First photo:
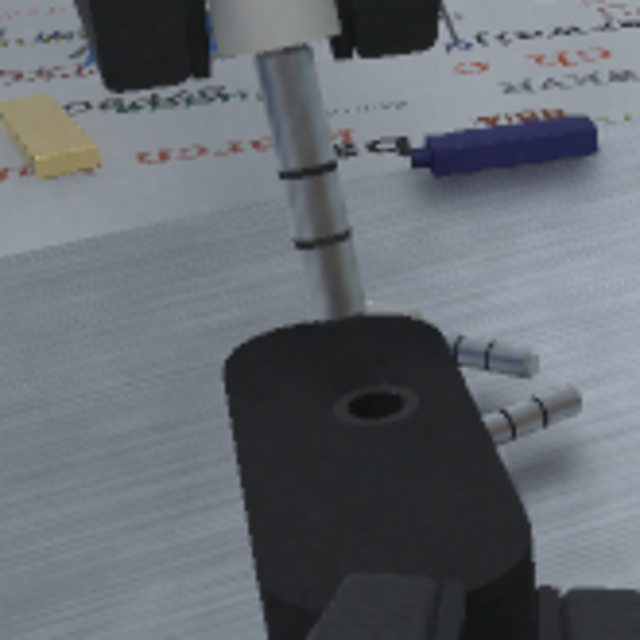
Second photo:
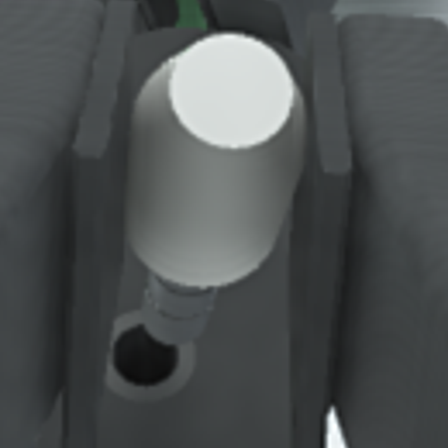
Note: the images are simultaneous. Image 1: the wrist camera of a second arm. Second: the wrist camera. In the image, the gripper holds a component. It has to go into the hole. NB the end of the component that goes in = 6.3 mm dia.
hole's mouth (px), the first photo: (376, 405)
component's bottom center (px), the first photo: (340, 320)
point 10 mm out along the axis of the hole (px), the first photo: (365, 326)
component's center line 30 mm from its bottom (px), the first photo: (280, 43)
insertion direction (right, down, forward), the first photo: [0.07, 0.84, 0.54]
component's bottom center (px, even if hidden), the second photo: (174, 315)
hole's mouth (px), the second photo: (145, 355)
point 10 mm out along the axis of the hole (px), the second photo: (147, 308)
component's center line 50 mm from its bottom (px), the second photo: (225, 114)
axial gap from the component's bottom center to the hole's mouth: 10.8 mm
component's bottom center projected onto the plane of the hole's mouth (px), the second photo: (170, 365)
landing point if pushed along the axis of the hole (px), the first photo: (352, 406)
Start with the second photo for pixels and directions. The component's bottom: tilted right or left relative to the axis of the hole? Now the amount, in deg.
left, 3°
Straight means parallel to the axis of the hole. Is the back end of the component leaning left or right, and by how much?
Right, 3°
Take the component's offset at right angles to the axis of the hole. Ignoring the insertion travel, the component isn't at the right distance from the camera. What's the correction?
Move it farther from the camera.
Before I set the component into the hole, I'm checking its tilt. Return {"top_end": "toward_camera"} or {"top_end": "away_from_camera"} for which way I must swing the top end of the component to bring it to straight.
{"top_end": "away_from_camera"}
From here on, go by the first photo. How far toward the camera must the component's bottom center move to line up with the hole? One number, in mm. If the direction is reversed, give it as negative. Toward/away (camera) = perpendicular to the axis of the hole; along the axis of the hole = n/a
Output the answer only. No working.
0.5
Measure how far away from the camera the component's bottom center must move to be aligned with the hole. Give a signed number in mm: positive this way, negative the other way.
-0.5
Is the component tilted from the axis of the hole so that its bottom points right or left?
right
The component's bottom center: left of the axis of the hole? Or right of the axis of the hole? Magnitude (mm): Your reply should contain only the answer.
left, 2.7 mm
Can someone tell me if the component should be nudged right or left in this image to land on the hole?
It should be nudged right.
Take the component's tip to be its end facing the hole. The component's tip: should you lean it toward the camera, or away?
away
